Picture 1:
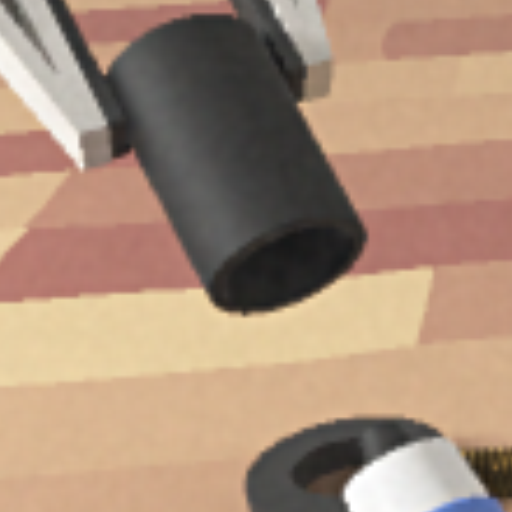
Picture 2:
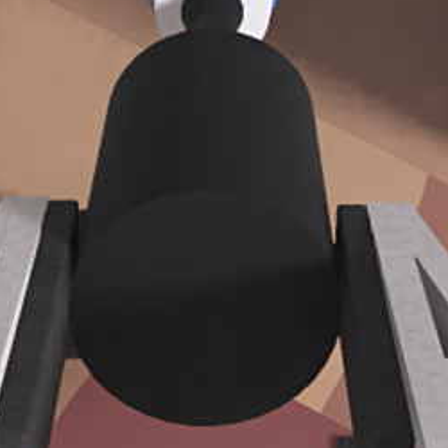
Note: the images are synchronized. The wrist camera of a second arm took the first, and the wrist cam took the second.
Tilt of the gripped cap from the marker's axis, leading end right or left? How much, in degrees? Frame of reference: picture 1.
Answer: 0 degrees

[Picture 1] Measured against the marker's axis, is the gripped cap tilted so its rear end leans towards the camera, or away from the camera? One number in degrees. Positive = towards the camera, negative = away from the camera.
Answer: 0
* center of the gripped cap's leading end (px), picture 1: (290, 267)
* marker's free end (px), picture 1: (378, 430)
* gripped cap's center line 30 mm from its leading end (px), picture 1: (189, 79)
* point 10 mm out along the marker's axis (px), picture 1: (342, 363)
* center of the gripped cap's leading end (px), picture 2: (210, 123)
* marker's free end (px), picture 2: (211, 30)
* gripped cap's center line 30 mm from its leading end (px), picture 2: (205, 298)
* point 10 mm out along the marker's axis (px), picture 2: (211, 64)
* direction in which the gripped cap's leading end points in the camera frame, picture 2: [-0.02, -0.30, 0.95]
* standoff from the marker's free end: 24.5 mm
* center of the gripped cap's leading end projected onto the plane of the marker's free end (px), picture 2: (212, 30)
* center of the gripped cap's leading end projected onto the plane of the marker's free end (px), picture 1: (377, 431)
